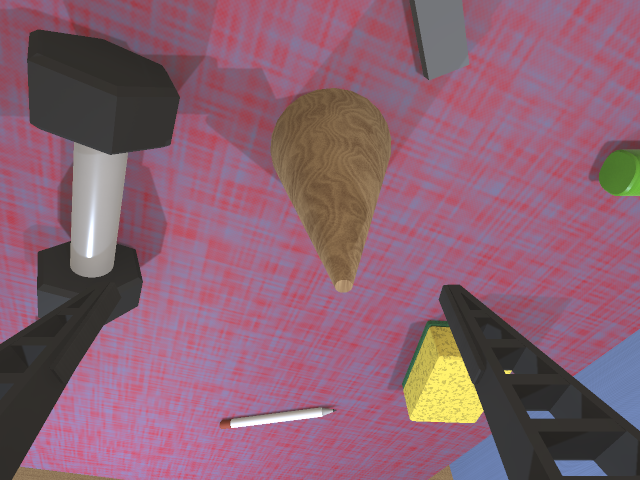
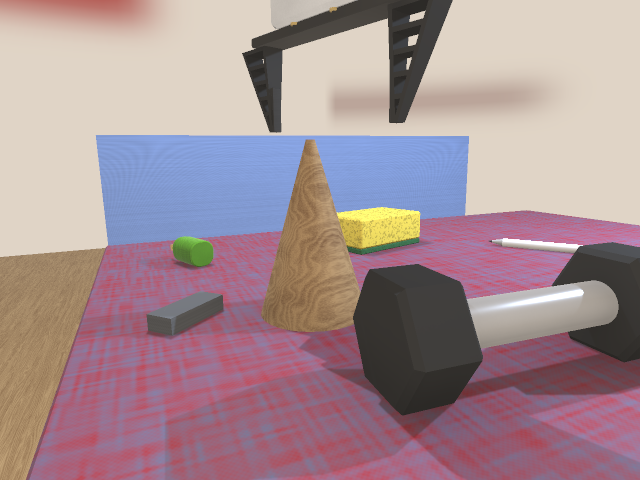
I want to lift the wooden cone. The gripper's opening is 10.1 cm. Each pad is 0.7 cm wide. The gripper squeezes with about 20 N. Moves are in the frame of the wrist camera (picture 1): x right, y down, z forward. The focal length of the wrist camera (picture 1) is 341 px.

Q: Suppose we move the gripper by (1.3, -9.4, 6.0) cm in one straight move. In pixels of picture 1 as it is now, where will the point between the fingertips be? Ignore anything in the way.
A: (321, 80)

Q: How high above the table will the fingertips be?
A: 2.2 cm

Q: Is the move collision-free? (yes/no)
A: yes

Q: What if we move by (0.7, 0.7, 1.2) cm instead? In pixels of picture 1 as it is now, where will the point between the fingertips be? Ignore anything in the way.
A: (305, 304)

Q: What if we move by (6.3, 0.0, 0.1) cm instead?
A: (478, 290)

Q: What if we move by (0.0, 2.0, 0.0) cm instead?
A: (281, 355)

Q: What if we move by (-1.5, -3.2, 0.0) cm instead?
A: (233, 189)

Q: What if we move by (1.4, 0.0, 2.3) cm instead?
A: (325, 281)

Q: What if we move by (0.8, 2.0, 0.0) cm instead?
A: (306, 353)

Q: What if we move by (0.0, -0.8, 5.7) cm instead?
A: (294, 257)

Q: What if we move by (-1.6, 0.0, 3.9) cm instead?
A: (254, 277)
